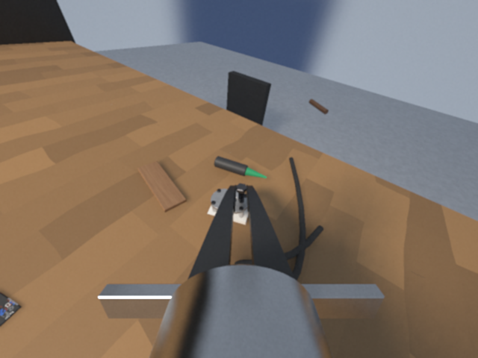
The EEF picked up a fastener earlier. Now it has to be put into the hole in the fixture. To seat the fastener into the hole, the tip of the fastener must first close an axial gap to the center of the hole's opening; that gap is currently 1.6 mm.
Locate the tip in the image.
(241, 201)

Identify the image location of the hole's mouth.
(234, 199)

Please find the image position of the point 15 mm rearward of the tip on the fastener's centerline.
(241, 191)

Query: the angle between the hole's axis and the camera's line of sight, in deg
39.3

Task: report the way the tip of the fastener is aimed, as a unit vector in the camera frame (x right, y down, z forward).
[0.00, 0.72, 0.69]

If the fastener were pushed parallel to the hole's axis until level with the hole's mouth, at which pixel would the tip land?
(241, 202)

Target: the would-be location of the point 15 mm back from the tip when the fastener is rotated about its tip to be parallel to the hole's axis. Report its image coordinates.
(241, 191)

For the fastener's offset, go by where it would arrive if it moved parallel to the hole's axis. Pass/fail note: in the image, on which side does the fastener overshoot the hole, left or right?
Right

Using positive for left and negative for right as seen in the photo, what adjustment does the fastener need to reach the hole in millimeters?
+7.4 mm
